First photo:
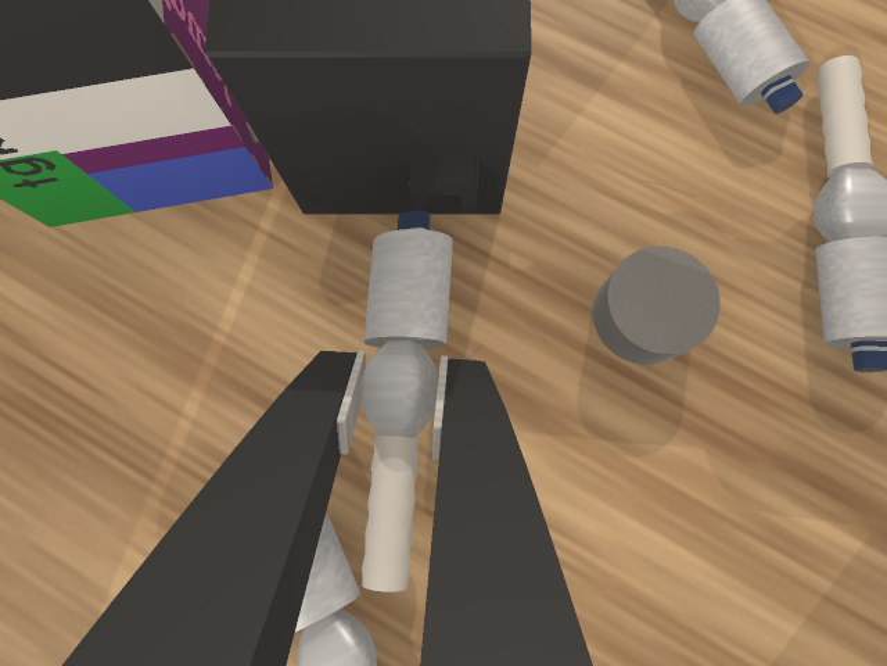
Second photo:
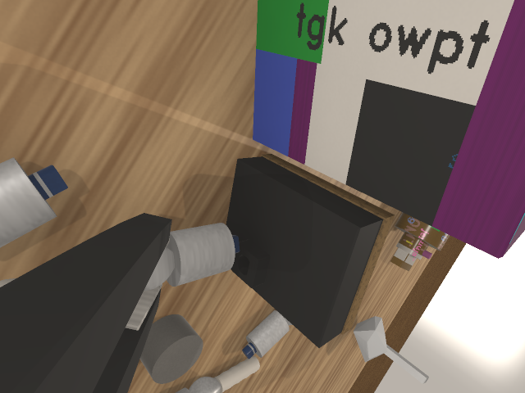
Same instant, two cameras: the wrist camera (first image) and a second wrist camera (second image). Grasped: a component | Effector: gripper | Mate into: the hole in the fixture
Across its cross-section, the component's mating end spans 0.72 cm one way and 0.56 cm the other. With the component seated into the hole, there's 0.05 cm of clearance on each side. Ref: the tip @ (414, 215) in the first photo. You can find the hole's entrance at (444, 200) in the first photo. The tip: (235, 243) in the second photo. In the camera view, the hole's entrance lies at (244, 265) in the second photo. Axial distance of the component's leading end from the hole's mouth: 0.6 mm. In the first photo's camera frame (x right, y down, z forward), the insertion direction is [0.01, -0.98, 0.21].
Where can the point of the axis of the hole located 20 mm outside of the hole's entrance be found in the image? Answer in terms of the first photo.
(443, 292)

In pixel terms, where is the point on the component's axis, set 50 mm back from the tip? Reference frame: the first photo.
(396, 445)

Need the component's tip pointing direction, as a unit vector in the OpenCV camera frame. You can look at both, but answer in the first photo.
[0.06, -0.98, 0.21]

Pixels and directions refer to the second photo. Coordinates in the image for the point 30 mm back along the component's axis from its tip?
(167, 260)

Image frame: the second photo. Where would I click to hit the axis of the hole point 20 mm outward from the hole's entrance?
(201, 280)

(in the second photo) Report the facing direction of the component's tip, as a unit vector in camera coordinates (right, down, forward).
[0.71, -0.09, 0.70]

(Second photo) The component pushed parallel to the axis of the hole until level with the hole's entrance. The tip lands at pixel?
(237, 243)

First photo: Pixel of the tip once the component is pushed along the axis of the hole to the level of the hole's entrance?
(414, 212)

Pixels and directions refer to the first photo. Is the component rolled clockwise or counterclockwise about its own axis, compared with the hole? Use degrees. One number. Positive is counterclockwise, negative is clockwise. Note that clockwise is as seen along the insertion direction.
+28

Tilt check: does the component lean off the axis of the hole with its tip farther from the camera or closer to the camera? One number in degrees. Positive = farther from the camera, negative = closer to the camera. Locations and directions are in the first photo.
0

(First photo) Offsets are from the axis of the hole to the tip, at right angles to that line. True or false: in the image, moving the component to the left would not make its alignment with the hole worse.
False

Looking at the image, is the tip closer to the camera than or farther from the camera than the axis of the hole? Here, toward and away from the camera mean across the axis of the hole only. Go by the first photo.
Farther

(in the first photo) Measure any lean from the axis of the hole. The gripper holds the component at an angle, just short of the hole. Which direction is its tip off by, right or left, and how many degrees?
Right, 3 degrees

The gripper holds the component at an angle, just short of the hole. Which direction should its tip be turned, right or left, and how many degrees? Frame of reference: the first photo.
Left, 3 degrees
